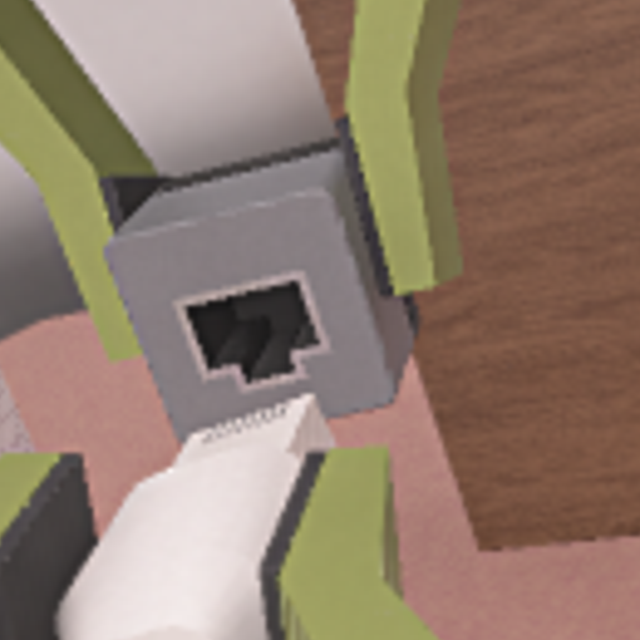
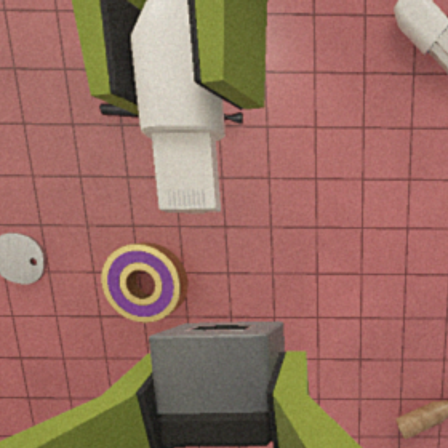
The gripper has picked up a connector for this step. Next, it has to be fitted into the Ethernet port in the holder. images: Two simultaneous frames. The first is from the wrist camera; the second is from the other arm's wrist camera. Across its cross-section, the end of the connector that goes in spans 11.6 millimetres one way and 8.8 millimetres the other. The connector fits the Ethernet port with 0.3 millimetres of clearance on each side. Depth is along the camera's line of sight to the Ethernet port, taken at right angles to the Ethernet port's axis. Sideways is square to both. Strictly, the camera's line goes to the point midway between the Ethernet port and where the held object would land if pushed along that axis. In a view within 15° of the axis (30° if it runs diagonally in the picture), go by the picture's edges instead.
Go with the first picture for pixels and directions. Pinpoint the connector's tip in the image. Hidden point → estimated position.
(268, 445)
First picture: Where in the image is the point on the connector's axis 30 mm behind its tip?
(186, 617)
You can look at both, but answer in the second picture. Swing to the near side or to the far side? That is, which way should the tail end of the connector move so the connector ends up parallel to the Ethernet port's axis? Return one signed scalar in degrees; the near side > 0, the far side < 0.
0
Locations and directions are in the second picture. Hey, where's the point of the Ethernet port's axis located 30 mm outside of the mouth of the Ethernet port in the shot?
(210, 183)
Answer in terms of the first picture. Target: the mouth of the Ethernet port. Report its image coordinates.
(252, 325)
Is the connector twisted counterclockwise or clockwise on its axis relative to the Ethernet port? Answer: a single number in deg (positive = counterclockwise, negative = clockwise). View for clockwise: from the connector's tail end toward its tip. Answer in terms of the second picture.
+6
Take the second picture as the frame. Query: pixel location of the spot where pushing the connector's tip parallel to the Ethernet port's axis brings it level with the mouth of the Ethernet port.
(201, 326)
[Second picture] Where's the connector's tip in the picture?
(191, 211)
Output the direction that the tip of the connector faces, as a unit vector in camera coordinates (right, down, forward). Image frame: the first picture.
[0.02, -0.46, 0.89]
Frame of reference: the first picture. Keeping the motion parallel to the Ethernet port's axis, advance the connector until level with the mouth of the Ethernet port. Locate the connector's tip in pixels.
(315, 345)
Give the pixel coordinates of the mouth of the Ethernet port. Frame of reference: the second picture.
(221, 327)
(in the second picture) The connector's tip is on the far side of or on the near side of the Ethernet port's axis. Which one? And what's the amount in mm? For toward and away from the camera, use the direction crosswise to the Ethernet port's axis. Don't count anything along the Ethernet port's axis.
Far side, 5.0 mm
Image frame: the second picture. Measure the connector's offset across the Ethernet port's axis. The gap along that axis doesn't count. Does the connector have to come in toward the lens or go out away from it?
in
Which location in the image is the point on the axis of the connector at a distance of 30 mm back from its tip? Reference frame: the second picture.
(177, 56)
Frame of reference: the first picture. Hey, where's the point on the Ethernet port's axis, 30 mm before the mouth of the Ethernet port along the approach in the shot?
(180, 447)
